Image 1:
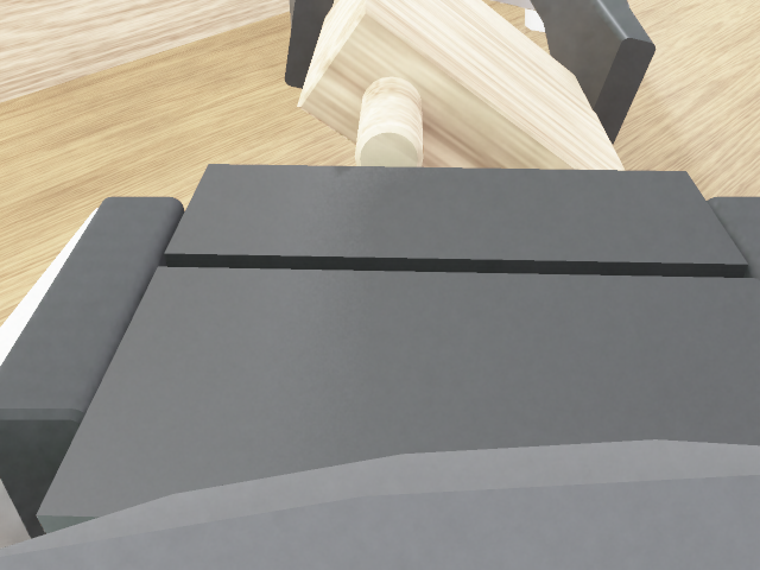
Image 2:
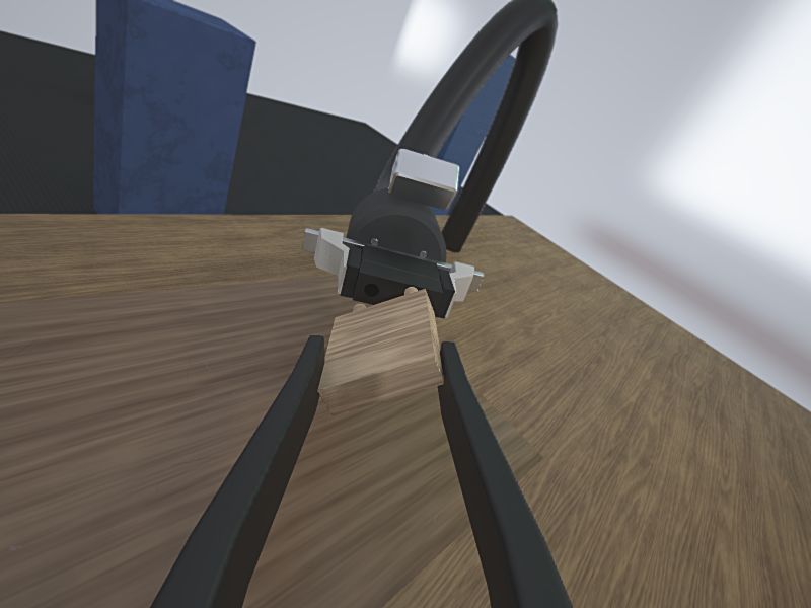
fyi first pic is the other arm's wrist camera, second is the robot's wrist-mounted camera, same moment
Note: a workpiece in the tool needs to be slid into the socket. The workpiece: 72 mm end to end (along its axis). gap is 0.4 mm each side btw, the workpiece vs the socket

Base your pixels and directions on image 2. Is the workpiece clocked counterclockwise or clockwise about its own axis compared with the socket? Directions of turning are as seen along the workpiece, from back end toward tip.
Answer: Counterclockwise
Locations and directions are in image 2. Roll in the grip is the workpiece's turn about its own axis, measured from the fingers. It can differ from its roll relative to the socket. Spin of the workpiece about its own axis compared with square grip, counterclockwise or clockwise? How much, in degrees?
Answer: 23.7 degrees counterclockwise
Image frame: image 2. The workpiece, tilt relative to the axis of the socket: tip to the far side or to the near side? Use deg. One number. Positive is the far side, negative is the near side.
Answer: 0.0
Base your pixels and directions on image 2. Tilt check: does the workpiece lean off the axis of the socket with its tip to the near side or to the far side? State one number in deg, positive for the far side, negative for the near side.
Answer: 0.0
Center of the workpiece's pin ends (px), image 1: [494, 229]
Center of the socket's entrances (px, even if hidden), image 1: [440, 241]
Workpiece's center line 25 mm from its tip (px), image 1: [477, 137]
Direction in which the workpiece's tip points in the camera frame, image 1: [-0.03, 0.60, -0.80]
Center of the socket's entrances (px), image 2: [397, 296]
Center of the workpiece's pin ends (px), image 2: [385, 300]
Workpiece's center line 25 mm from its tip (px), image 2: [384, 324]
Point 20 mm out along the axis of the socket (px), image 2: [397, 314]
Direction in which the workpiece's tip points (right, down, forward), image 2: [-0.03, -0.49, 0.87]
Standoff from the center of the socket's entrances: 5 mm
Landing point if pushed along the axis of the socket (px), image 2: [385, 296]
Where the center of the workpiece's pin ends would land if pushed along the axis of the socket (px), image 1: [498, 255]
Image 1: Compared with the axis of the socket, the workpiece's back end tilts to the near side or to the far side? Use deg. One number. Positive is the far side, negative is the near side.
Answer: 0.0
